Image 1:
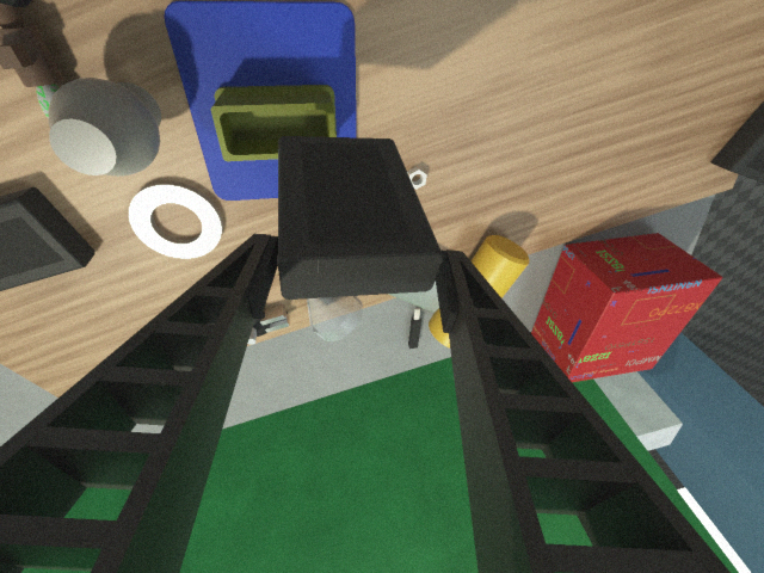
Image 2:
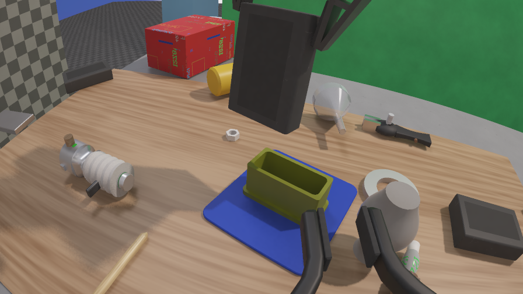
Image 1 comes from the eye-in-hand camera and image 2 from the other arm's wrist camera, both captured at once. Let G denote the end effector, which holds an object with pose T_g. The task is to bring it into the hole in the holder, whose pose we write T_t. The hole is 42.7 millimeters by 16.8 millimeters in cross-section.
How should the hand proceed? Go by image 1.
Swing the object's tail end 9° toward the viewer, pivoting on its leading end. Turn it 4° anticlockwise, as seen from its tail end. Move the object 22.5 mm to the left. Then slide it straight in.

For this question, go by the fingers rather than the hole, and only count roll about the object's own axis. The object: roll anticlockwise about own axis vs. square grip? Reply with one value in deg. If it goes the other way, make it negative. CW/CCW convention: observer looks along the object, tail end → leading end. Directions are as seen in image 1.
-1

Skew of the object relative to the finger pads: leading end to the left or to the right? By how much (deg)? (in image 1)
11° left
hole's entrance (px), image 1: (277, 133)
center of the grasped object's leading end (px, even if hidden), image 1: (337, 156)
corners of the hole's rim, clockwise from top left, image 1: (217, 112), (327, 109), (330, 151), (228, 155)
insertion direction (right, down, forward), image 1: [-0.16, -0.63, 0.76]
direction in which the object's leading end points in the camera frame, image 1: [-0.16, -0.74, 0.65]
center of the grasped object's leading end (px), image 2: (262, 117)
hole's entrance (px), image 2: (290, 171)
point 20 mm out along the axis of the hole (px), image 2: (295, 144)
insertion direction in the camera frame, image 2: [-0.07, 0.79, 0.61]
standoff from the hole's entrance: 27.3 mm
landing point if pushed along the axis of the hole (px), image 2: (259, 155)
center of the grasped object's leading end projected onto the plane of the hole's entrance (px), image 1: (331, 132)

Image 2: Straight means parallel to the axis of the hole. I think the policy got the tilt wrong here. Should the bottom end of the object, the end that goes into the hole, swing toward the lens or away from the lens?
away

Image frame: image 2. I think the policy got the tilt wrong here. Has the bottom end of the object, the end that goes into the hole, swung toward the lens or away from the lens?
toward
